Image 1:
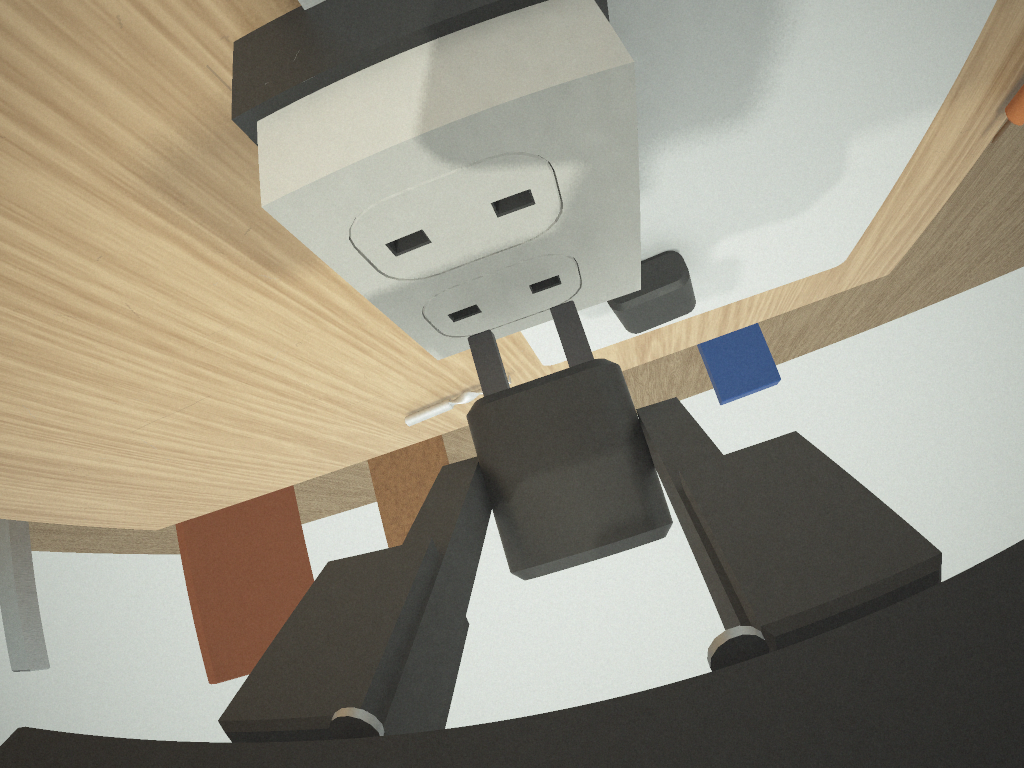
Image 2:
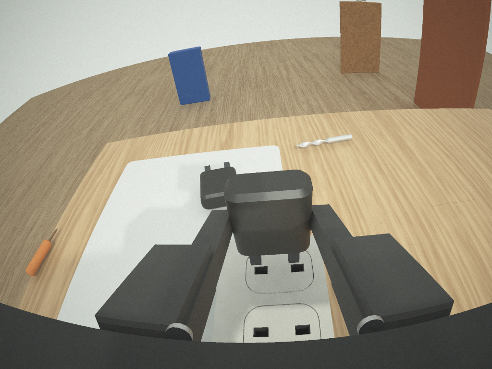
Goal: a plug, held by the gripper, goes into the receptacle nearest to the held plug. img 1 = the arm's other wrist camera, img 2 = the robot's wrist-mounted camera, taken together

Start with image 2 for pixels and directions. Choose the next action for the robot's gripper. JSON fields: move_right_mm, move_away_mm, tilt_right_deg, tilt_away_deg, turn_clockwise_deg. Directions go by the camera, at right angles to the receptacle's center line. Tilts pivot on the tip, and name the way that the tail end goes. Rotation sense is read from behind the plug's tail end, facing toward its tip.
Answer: {"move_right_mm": 2.1, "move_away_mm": -1.3, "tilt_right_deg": 0, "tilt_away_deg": 0, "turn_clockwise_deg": 0}
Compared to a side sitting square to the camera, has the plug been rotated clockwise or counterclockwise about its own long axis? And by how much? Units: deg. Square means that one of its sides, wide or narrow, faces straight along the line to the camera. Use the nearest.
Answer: Clockwise, 2°
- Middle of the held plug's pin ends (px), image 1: (521, 320)
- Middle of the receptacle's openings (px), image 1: (504, 299)
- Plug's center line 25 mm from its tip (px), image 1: (550, 412)
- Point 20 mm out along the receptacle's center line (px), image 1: (527, 370)
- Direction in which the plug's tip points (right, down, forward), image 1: [-0.28, -0.92, 0.29]
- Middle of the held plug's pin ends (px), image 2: (275, 261)
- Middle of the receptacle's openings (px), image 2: (279, 269)
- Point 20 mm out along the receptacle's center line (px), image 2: (277, 249)
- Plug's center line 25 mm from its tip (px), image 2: (272, 235)
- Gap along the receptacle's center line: 7 mm
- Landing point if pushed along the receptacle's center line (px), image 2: (275, 267)
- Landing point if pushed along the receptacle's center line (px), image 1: (513, 298)
